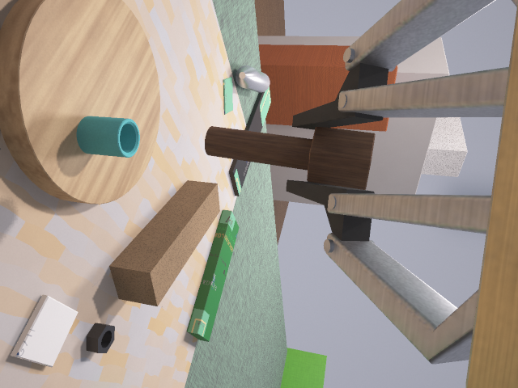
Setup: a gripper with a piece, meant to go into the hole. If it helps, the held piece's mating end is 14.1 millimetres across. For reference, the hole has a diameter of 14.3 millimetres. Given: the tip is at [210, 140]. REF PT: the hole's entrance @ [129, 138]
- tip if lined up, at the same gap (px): [206, 144]
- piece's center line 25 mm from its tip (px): [260, 147]
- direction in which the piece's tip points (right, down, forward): [-0.96, -0.16, 0.24]
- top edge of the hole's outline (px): [130, 123]
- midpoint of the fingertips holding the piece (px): [300, 154]
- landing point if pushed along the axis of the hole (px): [135, 135]
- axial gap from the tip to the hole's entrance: 40.3 mm
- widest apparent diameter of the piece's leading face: 29 px
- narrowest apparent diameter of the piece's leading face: 11 px
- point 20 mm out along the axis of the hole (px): [166, 141]
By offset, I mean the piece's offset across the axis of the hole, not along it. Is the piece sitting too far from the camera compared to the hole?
Yes
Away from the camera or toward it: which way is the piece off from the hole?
away
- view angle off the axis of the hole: 57 degrees
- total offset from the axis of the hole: 5.4 mm
